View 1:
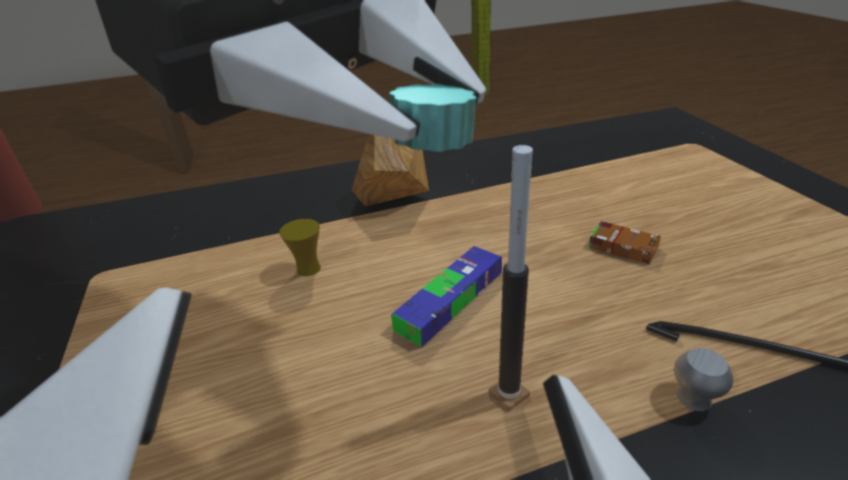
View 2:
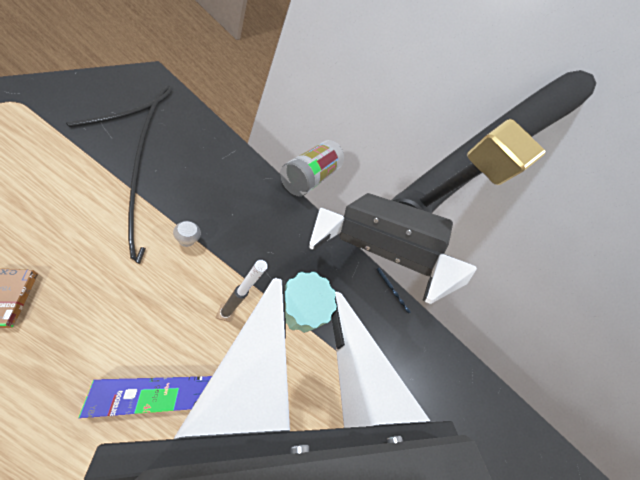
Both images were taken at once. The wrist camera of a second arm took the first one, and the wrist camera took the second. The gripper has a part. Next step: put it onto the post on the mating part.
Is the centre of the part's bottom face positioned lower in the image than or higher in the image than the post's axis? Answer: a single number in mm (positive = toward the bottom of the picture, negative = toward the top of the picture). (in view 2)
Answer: 22

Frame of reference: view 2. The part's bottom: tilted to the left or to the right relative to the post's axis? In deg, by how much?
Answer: 7° right

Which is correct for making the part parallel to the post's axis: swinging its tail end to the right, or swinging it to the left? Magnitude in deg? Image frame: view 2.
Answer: 7° right

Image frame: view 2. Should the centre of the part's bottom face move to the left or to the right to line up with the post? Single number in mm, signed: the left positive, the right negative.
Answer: 24

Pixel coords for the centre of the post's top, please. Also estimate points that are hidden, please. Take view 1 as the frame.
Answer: (522, 149)

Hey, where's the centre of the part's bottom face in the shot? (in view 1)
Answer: (431, 137)

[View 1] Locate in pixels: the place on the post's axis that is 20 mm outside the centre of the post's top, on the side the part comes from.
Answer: (525, 93)

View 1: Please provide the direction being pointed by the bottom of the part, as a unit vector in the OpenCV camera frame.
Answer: [-0.03, 0.87, 0.49]

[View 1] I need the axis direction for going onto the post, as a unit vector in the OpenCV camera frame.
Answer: [0.06, 0.83, 0.56]

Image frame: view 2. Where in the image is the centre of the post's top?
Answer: (261, 265)

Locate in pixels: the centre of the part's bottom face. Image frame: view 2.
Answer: (302, 305)

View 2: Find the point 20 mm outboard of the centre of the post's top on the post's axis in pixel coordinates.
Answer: (271, 251)

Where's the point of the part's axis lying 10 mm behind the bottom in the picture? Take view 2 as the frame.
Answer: (307, 300)

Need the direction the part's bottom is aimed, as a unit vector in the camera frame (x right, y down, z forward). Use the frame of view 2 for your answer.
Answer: [-0.36, 0.48, 0.80]

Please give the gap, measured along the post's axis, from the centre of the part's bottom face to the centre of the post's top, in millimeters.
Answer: 8

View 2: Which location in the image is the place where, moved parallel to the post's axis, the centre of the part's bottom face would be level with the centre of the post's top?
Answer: (296, 308)

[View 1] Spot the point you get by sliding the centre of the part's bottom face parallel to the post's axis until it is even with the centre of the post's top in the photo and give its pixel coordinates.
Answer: (432, 158)

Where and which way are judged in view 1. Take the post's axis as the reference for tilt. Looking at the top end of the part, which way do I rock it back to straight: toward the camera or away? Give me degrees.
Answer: Toward the camera, 5°

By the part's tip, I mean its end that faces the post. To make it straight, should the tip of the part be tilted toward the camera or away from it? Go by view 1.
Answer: The tip should be tilted 5° away from the camera.
